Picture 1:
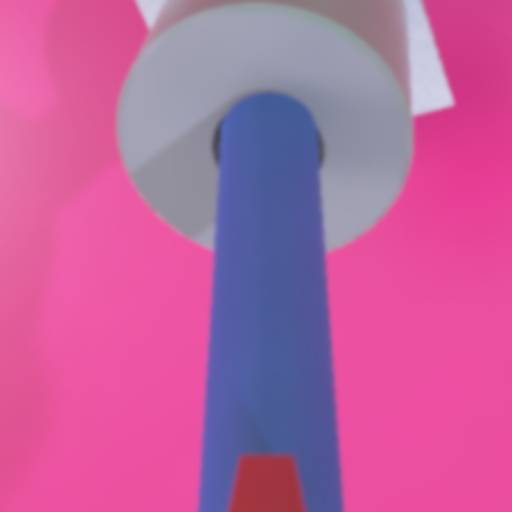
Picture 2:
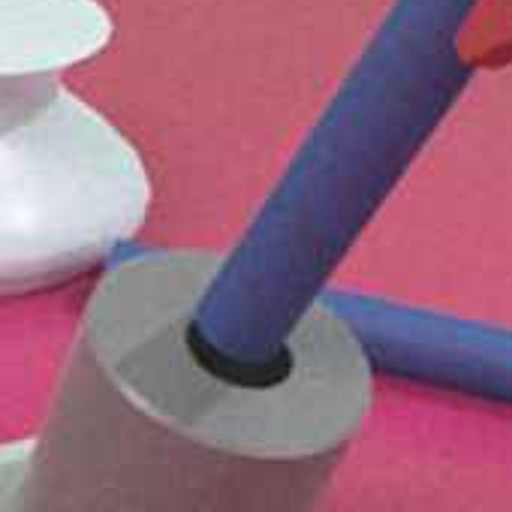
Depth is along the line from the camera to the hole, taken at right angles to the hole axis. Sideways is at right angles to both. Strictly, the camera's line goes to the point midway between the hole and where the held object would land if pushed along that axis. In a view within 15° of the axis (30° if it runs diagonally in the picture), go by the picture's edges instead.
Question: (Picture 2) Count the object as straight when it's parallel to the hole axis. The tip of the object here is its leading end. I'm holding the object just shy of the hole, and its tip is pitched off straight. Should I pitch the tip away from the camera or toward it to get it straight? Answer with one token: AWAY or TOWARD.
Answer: TOWARD
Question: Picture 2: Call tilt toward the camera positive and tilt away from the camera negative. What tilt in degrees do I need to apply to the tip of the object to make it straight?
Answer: +2°
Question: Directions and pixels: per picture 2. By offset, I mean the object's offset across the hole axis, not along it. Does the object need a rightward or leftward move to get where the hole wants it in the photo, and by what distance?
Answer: Rightward, 2 mm
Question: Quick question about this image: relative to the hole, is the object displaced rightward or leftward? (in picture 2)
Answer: It's displaced leftward.
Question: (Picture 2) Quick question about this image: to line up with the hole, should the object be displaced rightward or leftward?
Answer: It should be displaced rightward.
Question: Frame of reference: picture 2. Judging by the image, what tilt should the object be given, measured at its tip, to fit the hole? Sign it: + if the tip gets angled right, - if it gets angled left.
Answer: 8°
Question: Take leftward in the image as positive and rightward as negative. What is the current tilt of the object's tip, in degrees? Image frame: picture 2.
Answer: 8°
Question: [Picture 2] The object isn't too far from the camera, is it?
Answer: Yes, it is.
